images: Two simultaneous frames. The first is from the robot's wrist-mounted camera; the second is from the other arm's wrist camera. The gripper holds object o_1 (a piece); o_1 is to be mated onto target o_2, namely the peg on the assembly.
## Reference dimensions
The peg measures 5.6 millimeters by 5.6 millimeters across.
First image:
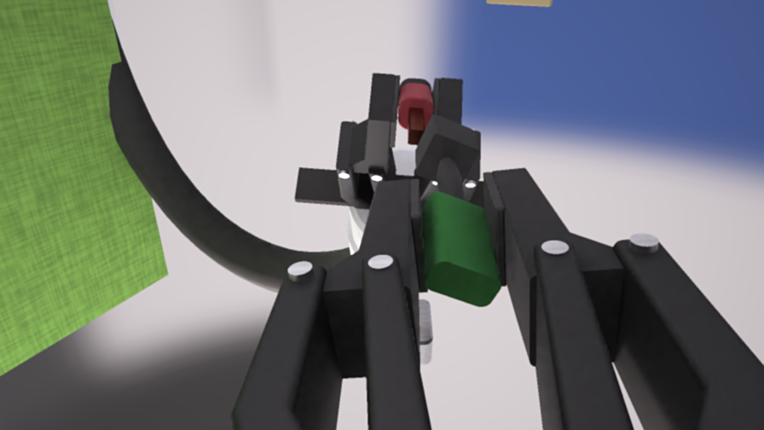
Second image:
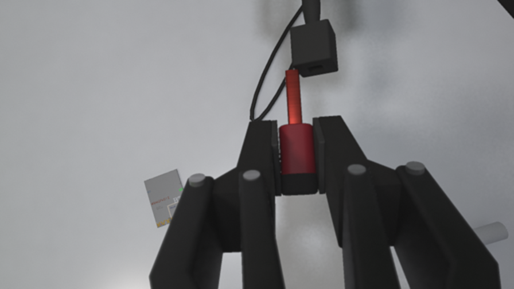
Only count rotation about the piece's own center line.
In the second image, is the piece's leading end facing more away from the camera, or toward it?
Toward
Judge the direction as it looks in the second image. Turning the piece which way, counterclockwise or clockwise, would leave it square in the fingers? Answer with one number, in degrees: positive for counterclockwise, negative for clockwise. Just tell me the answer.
-29
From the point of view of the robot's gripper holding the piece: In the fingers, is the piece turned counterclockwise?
No
